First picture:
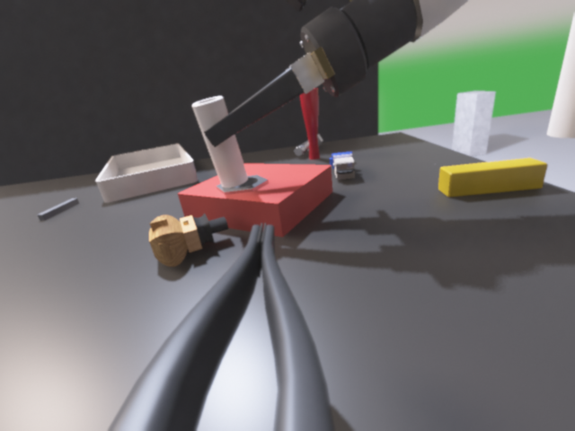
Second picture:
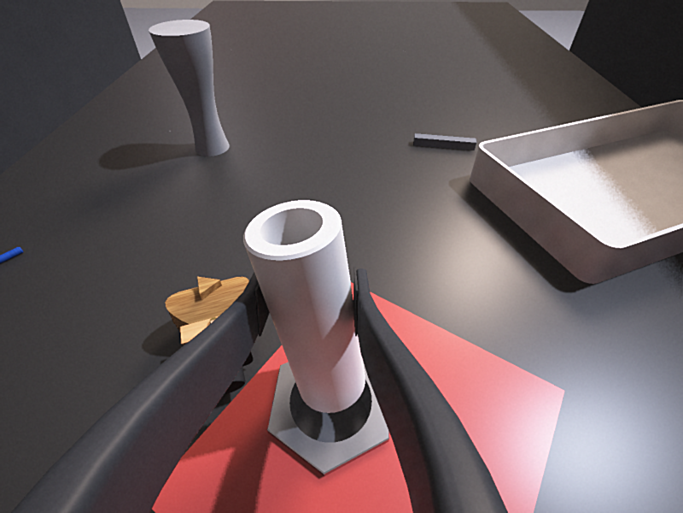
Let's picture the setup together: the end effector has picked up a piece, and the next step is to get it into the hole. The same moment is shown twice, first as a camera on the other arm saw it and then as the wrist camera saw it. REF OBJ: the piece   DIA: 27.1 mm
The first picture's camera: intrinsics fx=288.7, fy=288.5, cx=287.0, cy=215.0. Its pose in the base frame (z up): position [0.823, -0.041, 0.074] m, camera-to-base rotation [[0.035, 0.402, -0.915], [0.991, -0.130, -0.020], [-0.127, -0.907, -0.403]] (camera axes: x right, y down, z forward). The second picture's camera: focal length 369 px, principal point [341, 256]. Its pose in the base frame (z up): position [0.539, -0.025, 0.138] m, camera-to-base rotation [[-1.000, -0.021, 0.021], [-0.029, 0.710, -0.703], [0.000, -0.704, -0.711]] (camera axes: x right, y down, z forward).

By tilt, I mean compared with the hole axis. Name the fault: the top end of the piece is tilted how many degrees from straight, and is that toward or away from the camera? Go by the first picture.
6.4 degrees toward the camera
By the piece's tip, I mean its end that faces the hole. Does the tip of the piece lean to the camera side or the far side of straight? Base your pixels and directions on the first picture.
It leans to the far side, by 6.4°.
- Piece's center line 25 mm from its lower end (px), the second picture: [321, 342]
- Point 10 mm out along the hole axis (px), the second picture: [330, 387]
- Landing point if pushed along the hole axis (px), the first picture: [235, 183]
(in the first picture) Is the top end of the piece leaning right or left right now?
Left
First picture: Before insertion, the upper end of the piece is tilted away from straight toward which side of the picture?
Left
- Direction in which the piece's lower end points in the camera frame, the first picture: [0.21, 0.83, 0.51]
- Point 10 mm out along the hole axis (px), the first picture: [239, 172]
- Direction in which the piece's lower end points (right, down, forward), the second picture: [0.13, 0.76, 0.64]
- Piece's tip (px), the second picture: [331, 380]
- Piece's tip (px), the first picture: [234, 181]
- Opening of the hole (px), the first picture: [241, 182]
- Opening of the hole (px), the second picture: [330, 398]
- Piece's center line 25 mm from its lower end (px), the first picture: [226, 157]
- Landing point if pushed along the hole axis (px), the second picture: [331, 383]
